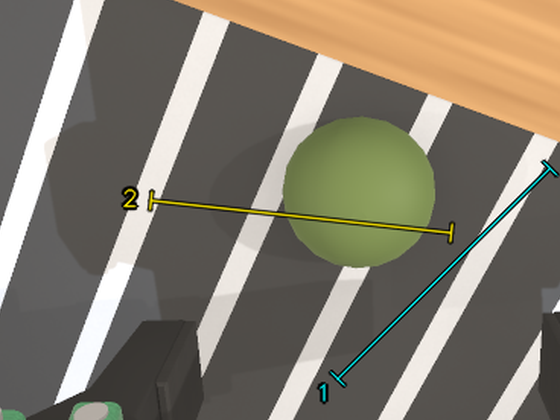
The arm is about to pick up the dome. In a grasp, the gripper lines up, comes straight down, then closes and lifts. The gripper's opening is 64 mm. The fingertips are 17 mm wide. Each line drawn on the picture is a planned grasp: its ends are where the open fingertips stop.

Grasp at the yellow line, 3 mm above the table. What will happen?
It's held firmly, and lifts cleanly.
